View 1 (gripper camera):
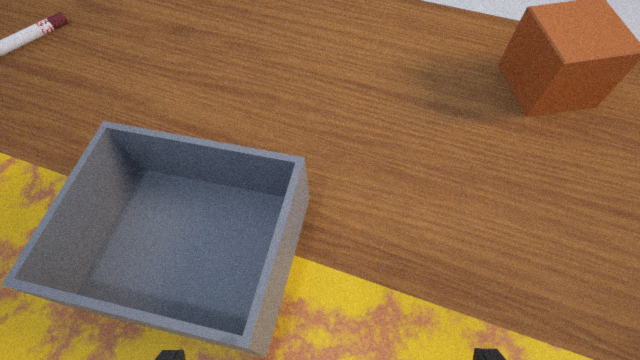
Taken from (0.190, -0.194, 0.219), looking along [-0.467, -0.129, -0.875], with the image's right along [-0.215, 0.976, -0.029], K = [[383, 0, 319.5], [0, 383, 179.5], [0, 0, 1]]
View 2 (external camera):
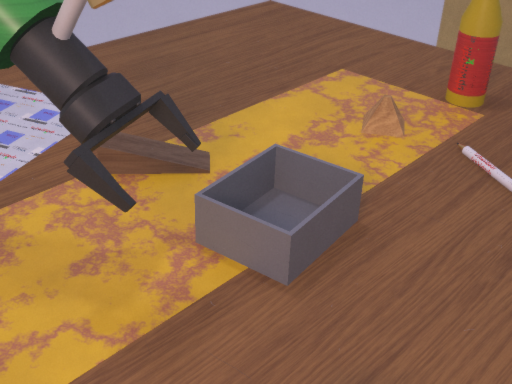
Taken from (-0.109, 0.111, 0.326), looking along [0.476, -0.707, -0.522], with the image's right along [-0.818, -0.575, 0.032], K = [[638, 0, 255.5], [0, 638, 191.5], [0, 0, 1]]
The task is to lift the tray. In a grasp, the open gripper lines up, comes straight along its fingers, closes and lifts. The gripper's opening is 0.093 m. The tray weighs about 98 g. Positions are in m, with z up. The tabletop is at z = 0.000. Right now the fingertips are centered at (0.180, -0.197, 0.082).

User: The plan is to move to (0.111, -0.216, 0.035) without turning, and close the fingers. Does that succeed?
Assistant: Yes

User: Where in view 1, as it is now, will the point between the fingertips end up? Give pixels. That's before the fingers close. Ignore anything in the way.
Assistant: (320, 213)

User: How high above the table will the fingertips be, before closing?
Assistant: 0.035 m

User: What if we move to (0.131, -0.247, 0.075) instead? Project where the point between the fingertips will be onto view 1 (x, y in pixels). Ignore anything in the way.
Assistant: (236, 203)

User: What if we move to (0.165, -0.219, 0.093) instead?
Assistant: (272, 289)
